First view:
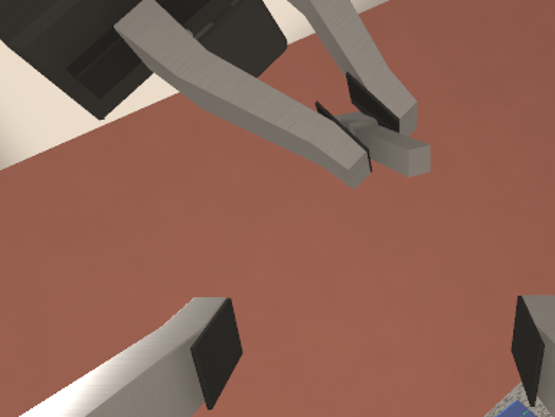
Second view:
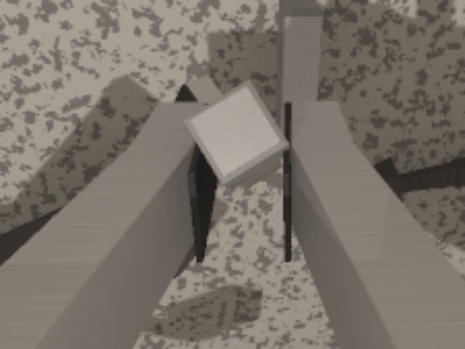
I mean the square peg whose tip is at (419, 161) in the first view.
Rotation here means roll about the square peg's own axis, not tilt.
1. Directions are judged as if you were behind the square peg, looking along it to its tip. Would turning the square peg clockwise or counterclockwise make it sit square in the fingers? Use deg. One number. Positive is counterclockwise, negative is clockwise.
-31

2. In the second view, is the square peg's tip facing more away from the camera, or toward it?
Away
